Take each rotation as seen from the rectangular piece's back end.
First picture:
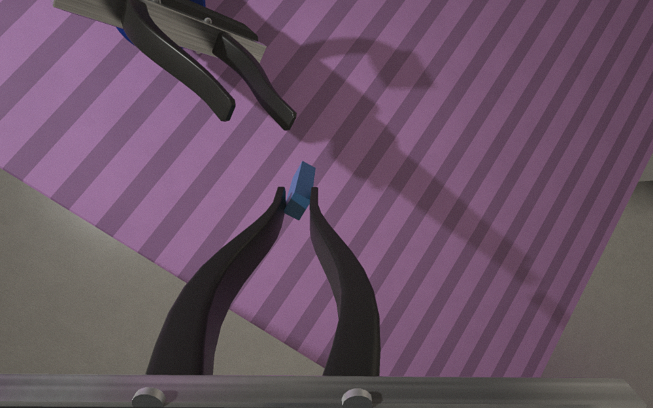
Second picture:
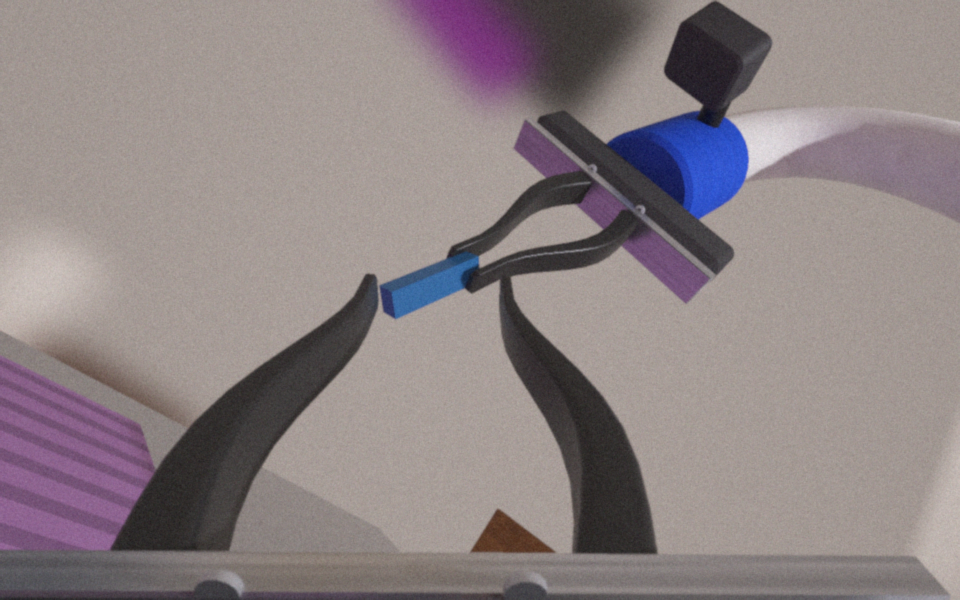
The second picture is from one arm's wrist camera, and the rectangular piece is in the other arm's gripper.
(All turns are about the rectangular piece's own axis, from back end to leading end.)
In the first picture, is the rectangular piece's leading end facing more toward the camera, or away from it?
Away

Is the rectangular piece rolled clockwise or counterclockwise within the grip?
Clockwise

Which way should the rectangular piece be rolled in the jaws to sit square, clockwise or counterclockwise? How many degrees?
28.8 degrees counterclockwise
